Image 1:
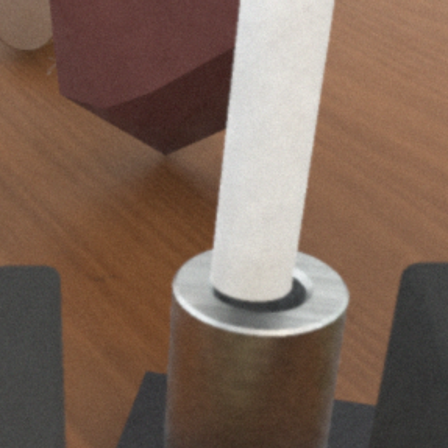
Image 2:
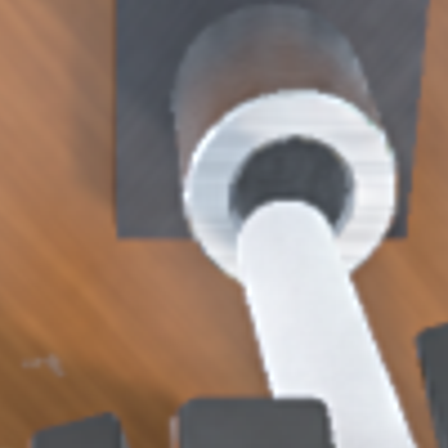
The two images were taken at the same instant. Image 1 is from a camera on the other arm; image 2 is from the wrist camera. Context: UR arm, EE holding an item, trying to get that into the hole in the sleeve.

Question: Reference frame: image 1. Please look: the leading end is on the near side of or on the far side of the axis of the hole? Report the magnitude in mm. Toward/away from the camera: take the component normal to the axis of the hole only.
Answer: 4 mm to the near side

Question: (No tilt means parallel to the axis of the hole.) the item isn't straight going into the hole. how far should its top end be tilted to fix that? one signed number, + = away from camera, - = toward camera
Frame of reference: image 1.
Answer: -3°

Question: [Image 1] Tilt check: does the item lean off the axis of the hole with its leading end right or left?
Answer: left

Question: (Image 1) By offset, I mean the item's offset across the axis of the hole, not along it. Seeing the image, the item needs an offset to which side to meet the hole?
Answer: The right

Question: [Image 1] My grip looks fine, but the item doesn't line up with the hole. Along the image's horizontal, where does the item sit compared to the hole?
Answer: To the left of it.
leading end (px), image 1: (250, 281)
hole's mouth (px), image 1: (260, 285)
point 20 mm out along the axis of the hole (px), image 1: (277, 117)
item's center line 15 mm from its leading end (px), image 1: (267, 151)
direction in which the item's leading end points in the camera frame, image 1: [-0.04, 0.84, 0.54]
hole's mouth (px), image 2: (292, 197)
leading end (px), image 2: (284, 246)
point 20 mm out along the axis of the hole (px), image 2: (316, 295)
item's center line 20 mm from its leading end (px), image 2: (314, 338)
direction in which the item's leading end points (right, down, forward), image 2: [-0.08, -0.53, 0.85]
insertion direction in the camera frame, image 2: [-0.05, -0.57, 0.82]
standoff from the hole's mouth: 2 mm
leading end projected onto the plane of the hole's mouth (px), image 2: (282, 235)
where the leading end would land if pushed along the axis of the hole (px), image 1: (248, 301)

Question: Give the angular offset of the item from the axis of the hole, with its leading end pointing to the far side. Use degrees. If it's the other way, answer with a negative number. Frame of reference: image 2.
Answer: +3

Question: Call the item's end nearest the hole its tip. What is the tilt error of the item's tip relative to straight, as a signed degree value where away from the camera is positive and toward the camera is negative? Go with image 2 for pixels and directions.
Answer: +3°
